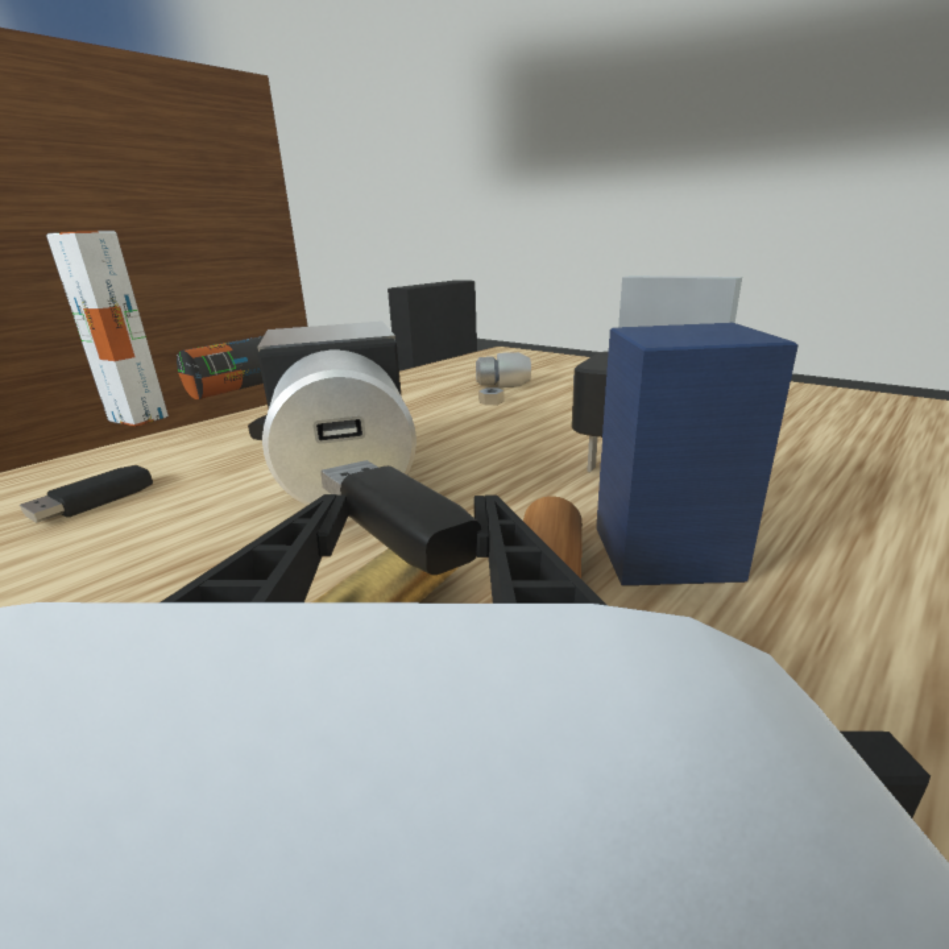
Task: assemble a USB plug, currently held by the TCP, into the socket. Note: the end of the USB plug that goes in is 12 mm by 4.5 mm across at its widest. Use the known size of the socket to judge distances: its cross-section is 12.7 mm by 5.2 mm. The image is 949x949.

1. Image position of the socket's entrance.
(339, 429)

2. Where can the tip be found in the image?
(345, 473)

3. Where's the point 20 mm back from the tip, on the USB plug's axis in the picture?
(387, 502)

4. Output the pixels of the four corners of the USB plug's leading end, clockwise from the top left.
(320, 469), (367, 459), (368, 476), (321, 487)

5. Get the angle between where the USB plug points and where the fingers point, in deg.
36

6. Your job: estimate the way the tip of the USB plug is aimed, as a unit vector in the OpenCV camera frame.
[-0.60, -0.31, 0.73]

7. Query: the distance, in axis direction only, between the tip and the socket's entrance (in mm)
33.6

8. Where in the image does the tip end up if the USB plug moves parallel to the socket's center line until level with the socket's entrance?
(339, 430)

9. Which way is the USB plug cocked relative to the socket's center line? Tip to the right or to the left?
Left

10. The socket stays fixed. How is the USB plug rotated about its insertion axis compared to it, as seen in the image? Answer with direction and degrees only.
clockwise 4 degrees

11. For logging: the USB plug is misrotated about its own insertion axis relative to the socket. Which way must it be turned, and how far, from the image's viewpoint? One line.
counterclockwise 4 degrees

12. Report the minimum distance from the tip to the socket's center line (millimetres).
0.1
